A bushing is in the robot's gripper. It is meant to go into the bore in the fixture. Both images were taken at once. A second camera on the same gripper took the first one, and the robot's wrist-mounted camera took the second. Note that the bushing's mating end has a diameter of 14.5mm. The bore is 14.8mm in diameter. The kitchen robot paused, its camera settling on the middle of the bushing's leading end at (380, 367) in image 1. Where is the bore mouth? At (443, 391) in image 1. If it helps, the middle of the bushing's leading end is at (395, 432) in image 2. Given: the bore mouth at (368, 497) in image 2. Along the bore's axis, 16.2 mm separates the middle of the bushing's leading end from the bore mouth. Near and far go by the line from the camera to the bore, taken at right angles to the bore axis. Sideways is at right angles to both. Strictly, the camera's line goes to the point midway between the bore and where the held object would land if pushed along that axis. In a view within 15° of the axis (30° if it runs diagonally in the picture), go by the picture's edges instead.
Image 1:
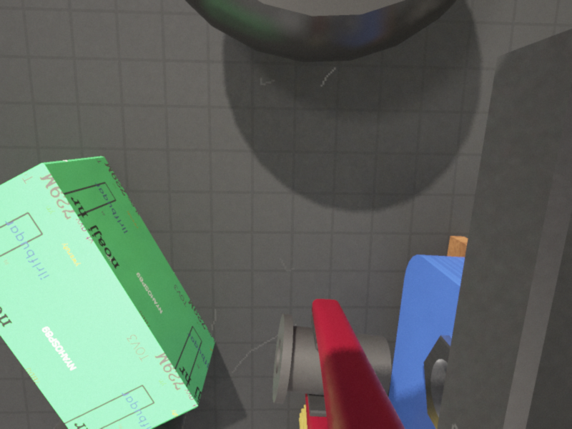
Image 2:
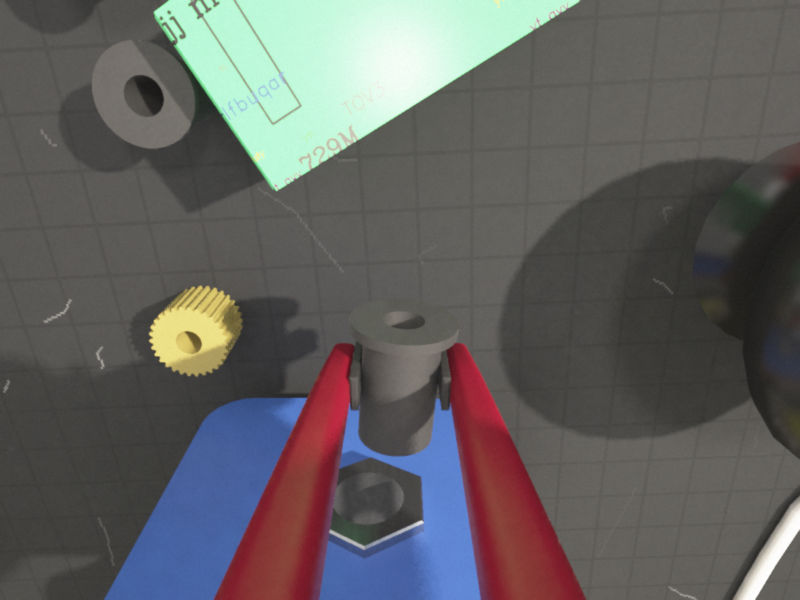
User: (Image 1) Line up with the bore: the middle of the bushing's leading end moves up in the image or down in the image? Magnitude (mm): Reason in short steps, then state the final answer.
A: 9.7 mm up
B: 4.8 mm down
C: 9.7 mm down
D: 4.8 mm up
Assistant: Tip at (380, 367), bore at (443, 391)
Gap along the axis ≈ 16.2 mm
Pushed straight in, it lands at (447, 370)
Its miss has a component of 21.9 px up in the image
Scale that way ≈ 4.55 px/mm
Offset = 21.9 / 4.55 = 4.8 mm
So: B
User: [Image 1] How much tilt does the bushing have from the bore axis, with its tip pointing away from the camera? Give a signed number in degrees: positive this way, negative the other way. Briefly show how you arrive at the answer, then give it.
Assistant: If it were straight, the bushing would be seen about 73° from end-on
It's seen about 71° from end-on
Its tail end leans 73 - 71 = 2° toward the camera, so its tip points away from the camera
So: 2
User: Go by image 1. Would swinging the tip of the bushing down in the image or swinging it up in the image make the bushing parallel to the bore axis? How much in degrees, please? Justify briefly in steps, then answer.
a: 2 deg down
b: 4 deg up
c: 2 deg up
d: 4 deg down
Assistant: Tip at (380, 367)
20 mm back along its center line: (297, 358)
If it were straight, that would be at (296, 364)
The difference has a component of 5.8 px up in the image
At about 4.56 px/mm, that's 5.8 / 4.56 = 1.3 mm
Its tail end leans asin(1.3 / 20) = 4° that way, so its tip points down in the image
So: b
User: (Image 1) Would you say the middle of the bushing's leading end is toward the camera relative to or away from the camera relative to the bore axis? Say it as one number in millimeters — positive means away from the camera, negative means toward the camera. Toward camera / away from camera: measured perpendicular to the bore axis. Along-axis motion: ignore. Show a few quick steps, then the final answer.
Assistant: Image 1: tip at (380, 367), bore at (443, 391)
Image 2: tip at (395, 432), bore at (368, 497)
Let g be the gap along the axis, d the offset away from image 1's camera, and s the offset downward in image 1
s ≈ -4.8 mm
In image 1 it looks 13.4 mm out along the axis: 0.91 g + 0.41 d + 0.01 s = 13.4
In image 2 it looks 5.7 mm across the axis (right is positive): -0.49 d - 0.87 s = 5.7
Solving: g = 16.2 mm, d = -3.1 mm
So: -3.1
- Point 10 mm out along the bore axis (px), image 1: (403, 390)
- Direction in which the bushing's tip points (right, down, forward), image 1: [0.99, 0.13, 0.06]
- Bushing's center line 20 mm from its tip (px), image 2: (402, 342)
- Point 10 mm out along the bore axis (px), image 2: (366, 458)
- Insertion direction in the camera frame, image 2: [0.00, 0.92, 0.39]
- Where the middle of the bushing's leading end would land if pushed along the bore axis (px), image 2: (395, 496)
